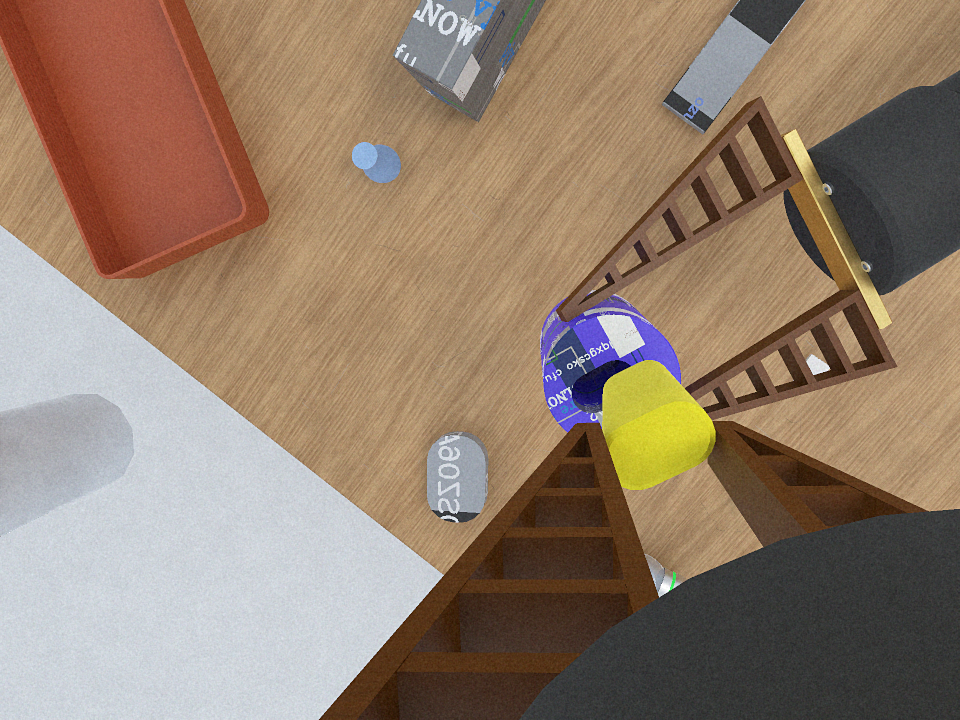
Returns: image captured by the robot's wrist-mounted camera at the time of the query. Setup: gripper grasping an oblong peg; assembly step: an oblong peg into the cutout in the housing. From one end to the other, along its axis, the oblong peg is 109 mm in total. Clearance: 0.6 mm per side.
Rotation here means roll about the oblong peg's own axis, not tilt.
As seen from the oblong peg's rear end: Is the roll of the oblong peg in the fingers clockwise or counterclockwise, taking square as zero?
counterclockwise
